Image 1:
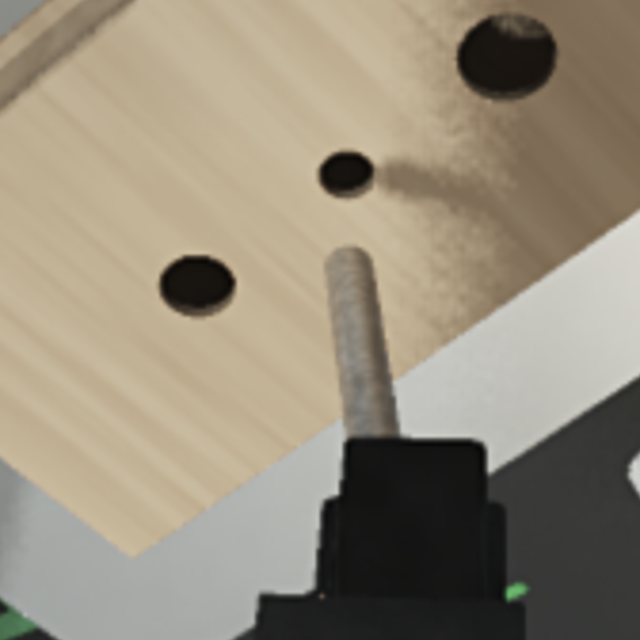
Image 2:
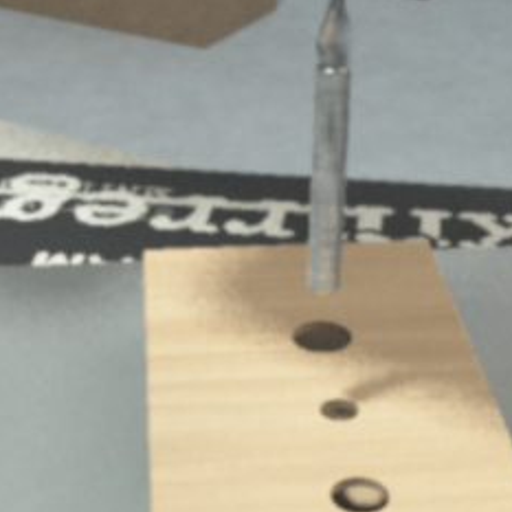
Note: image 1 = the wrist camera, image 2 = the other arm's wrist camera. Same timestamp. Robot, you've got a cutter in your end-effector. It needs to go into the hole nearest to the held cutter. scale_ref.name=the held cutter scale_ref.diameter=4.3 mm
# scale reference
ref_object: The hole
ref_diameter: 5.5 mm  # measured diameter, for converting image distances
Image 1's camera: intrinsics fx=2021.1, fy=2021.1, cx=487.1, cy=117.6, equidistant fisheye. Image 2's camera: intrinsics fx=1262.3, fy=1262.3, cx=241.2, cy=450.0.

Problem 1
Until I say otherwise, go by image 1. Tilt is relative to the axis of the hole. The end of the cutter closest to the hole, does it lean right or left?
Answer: It leans left.
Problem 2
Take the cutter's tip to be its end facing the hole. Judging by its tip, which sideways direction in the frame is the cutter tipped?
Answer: Left
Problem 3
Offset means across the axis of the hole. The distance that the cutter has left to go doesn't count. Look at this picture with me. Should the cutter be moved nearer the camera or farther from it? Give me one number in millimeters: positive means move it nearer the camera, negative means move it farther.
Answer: -3.1 mm
